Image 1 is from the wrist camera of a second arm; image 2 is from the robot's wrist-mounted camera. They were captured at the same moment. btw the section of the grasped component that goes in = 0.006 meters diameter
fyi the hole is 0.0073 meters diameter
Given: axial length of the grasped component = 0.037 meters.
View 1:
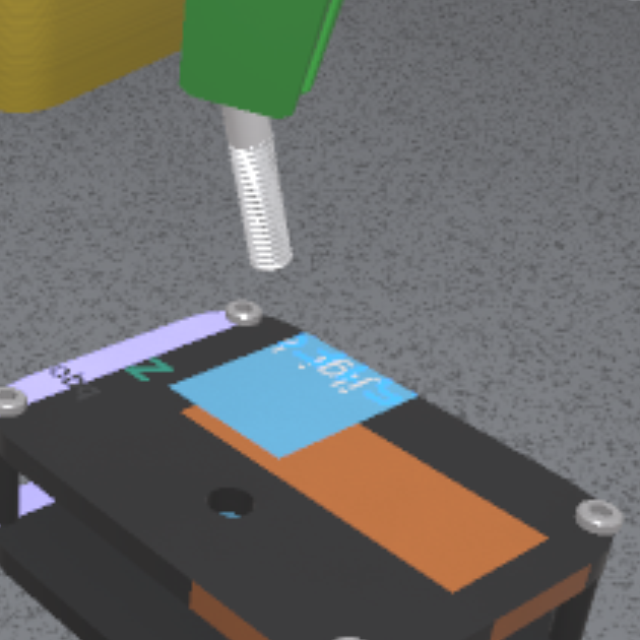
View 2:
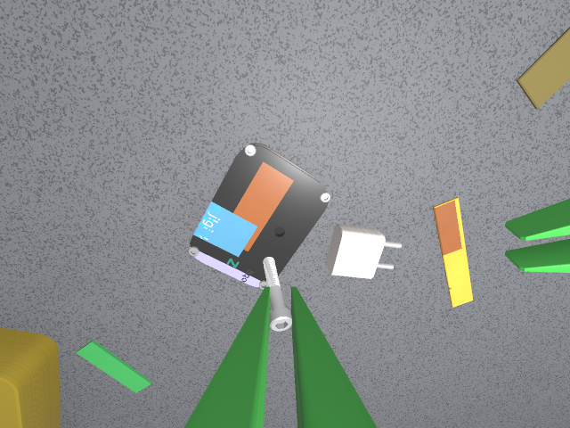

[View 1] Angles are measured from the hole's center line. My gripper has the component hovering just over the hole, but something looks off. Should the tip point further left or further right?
Further left.
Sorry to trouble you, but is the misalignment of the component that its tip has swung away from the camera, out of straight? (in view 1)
Yes
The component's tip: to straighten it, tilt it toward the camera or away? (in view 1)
Toward, by 5°.
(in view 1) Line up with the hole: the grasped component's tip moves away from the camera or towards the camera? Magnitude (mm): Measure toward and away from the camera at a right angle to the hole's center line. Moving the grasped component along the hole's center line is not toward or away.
Towards, 7.4 mm
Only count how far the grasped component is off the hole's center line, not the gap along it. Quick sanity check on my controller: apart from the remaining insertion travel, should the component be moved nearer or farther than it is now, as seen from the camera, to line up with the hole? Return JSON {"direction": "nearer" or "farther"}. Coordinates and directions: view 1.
{"direction": "nearer"}
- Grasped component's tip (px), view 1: (271, 260)
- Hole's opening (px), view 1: (231, 501)
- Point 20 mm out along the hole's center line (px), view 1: (245, 387)
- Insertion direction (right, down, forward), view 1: [-0.03, 0.85, 0.53]
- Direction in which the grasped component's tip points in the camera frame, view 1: [0.24, 0.81, 0.54]
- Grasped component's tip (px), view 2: (268, 260)
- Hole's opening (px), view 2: (279, 231)
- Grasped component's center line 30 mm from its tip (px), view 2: (278, 310)
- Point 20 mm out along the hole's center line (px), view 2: (281, 245)
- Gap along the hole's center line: 36.6 mm
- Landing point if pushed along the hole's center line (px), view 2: (268, 232)
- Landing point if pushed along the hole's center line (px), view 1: (244, 475)
